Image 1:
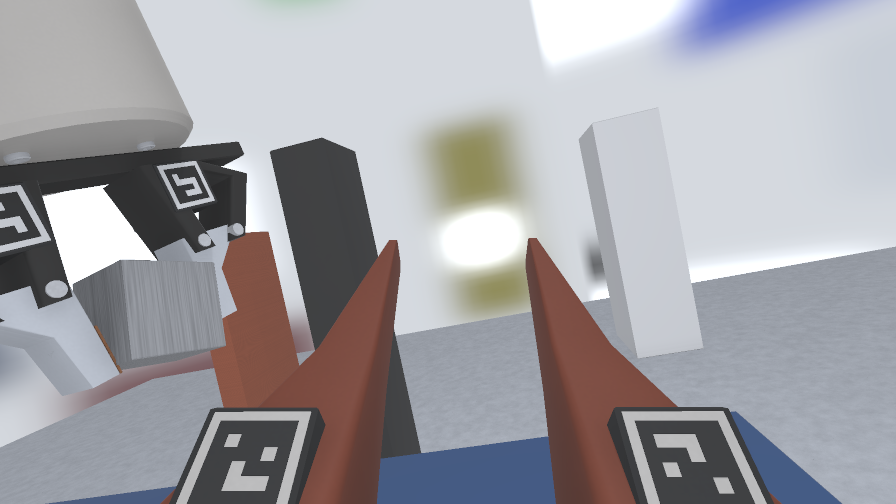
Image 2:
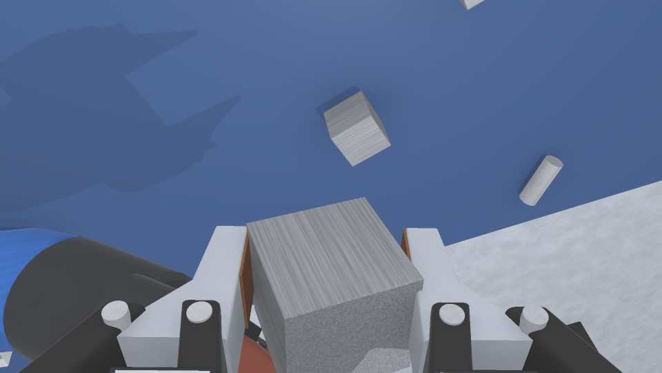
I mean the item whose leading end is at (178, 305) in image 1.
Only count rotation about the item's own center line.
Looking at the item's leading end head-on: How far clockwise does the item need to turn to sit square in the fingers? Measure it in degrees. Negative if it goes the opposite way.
-21

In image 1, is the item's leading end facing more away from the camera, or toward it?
toward
